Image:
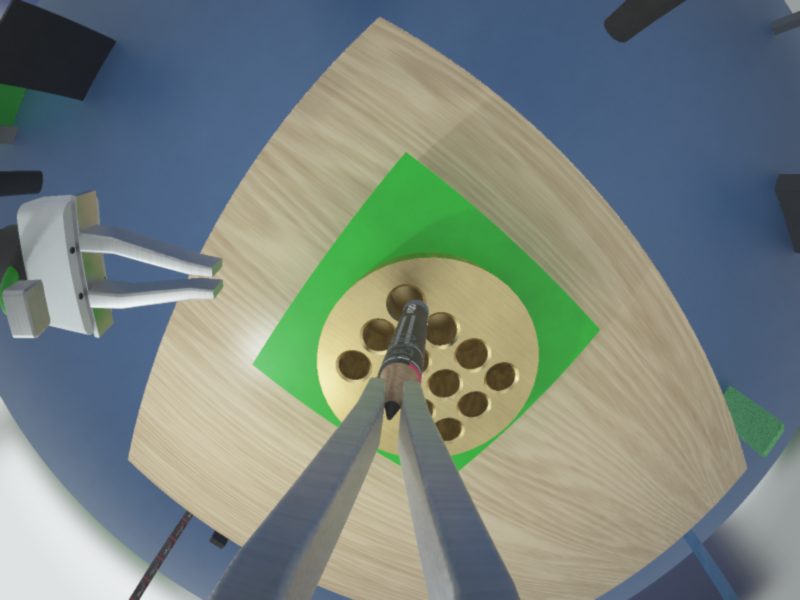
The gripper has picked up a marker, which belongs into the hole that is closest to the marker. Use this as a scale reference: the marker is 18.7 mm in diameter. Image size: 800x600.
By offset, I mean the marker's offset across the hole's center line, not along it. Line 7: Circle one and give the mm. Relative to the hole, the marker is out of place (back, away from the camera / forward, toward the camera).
Back, away from the camera, 5.8 mm

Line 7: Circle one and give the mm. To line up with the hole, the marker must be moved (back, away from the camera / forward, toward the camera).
Forward, toward the camera, 5.8 mm

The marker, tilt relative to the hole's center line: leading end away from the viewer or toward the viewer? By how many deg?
0°

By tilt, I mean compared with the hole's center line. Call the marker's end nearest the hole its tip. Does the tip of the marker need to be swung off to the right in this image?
No.

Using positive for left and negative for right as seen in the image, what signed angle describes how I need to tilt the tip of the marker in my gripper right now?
5°

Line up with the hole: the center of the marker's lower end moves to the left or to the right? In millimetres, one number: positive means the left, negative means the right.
7.1

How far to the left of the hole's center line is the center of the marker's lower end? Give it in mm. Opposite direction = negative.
-7.1
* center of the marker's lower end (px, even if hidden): (416, 312)
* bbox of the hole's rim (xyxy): [388, 286, 423, 320]
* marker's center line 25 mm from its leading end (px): (413, 323)
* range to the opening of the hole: 23.0 cm
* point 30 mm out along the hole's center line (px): (405, 316)
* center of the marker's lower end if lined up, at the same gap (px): (406, 304)
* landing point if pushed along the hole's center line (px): (416, 311)
